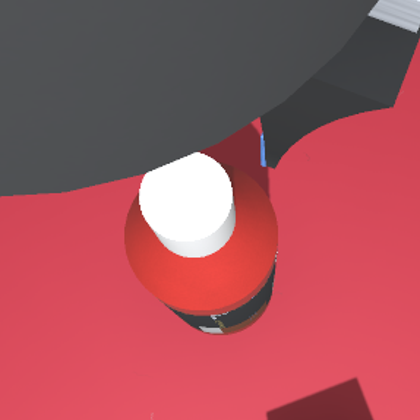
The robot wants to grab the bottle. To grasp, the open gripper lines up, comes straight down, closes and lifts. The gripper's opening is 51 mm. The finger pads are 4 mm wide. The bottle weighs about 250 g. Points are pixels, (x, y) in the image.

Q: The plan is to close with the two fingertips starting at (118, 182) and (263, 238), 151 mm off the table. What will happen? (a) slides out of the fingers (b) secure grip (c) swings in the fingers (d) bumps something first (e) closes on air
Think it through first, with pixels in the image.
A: Way in: clear.
The fingers overlap it by 17 mm from their tips.
Width at the pads: 27 mm
Once gripped, the pads press on it head-on.
Weight: about 250 g
Center of mass: (211, 258), 1 mm horizontally from the middle of where it's gripped
The pads can hold that.
Answer: b
